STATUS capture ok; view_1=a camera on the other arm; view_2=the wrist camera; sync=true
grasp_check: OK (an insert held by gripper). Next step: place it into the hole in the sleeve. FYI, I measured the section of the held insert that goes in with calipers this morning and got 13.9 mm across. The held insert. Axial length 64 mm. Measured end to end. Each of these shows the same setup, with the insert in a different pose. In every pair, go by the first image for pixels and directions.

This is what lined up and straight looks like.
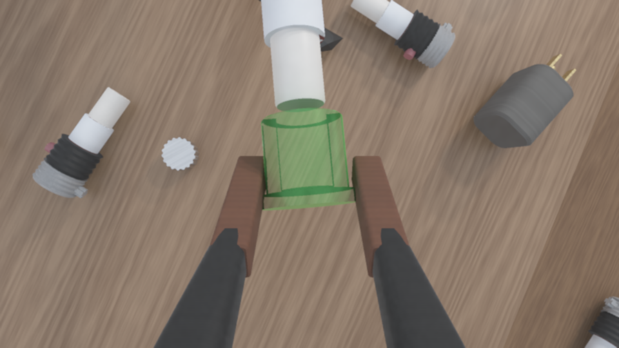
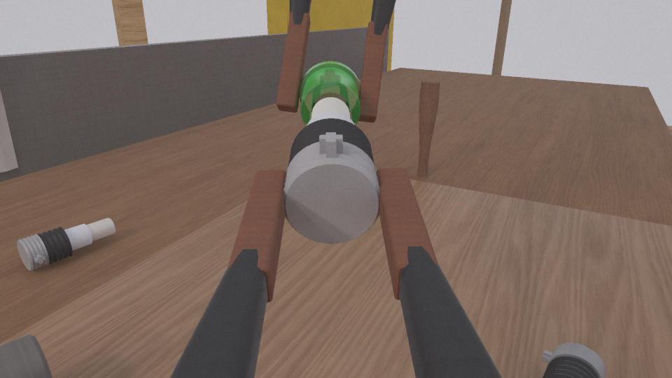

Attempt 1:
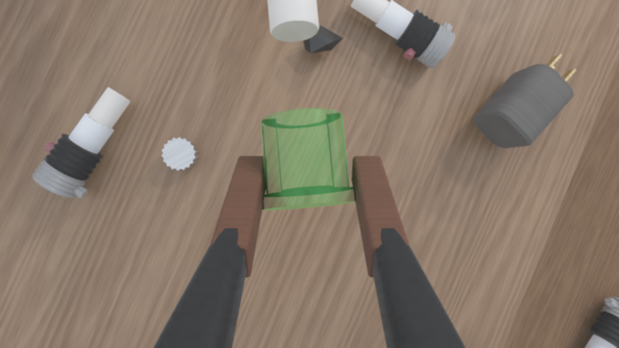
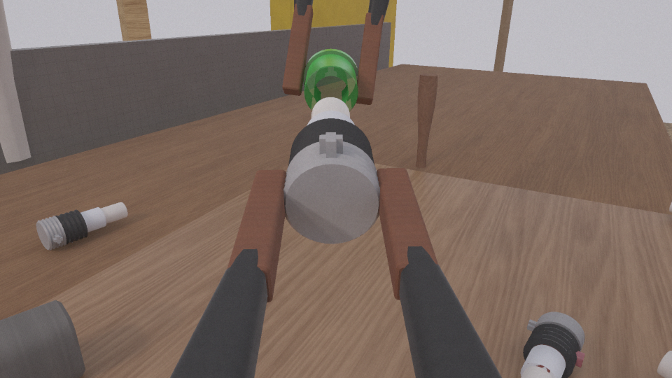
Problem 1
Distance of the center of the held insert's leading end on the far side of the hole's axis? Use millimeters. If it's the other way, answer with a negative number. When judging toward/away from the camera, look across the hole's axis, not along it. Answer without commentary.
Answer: +0.1

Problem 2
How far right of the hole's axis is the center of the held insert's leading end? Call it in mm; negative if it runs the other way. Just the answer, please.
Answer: +0.2

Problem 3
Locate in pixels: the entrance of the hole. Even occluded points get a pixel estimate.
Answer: (301, 119)

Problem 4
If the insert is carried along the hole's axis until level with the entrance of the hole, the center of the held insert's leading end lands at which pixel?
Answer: (302, 119)

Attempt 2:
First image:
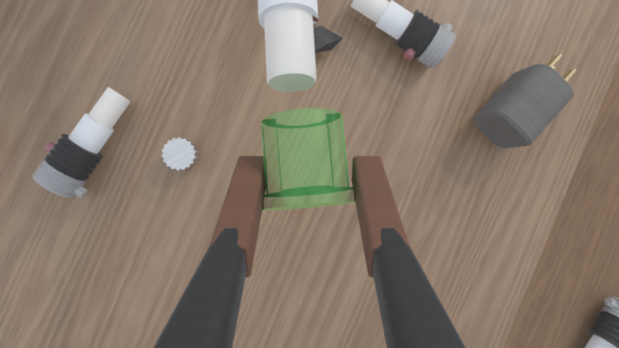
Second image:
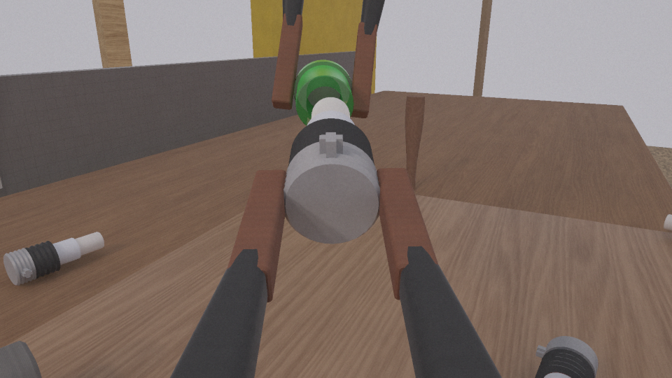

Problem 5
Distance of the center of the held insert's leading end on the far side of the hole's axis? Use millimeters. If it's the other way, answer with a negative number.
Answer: +0.6

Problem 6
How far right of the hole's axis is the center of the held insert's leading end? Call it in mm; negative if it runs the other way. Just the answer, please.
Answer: -1.9

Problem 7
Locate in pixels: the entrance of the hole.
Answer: (301, 119)

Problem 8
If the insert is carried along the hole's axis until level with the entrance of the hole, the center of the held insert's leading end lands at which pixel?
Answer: (295, 120)

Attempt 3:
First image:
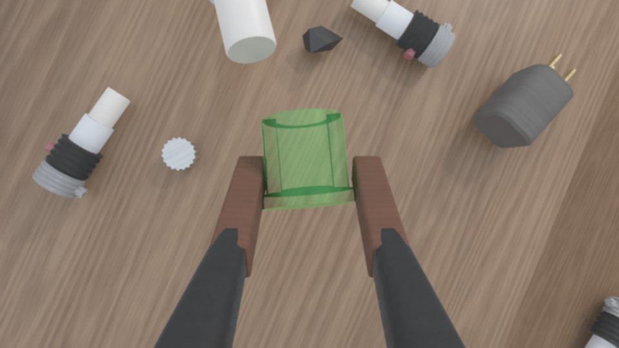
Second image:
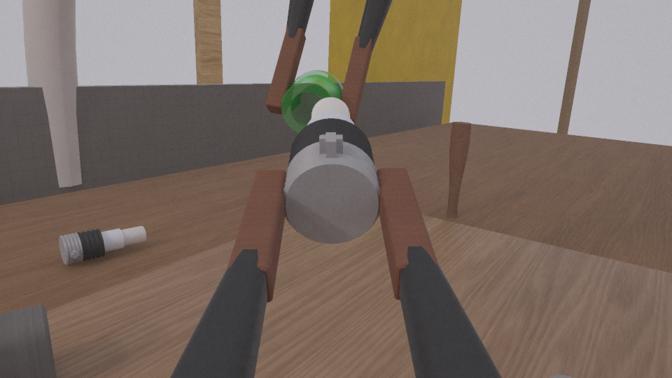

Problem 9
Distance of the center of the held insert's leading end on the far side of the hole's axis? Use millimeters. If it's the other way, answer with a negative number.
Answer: -3.4

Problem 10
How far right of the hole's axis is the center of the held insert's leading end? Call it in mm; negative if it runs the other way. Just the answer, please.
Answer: -12.1

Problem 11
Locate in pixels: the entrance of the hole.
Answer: (301, 119)

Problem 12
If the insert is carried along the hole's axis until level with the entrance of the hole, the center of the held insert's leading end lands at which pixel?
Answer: (256, 119)
